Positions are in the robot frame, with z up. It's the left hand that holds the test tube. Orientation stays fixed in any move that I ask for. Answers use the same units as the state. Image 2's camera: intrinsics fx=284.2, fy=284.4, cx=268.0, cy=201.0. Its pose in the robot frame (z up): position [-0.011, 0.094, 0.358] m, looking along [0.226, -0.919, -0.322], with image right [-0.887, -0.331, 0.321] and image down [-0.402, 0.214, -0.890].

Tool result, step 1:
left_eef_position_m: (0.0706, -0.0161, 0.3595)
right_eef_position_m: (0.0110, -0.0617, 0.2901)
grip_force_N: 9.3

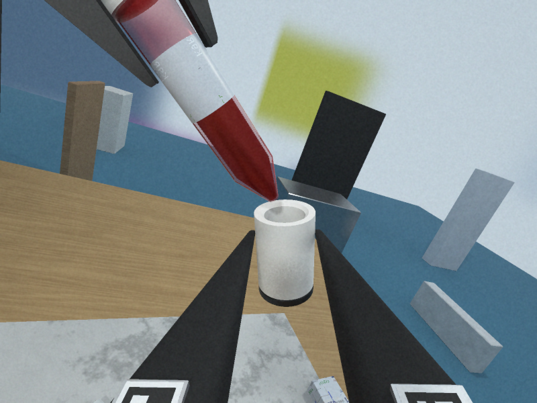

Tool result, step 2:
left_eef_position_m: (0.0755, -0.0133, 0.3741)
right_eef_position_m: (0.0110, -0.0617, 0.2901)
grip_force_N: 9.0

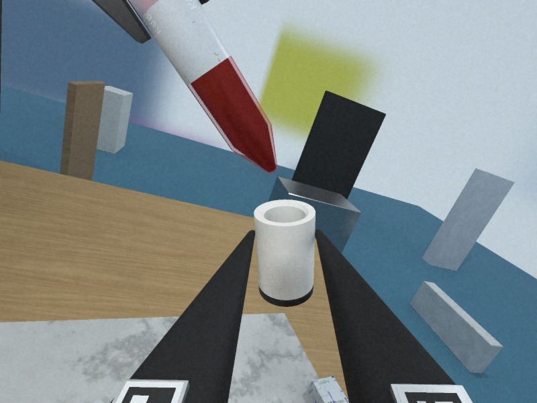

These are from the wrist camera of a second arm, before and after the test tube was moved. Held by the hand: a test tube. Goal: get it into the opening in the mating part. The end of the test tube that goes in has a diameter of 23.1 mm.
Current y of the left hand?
-0.0133
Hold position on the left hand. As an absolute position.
(0.0755, -0.0133, 0.3741)
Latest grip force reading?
9.0 N
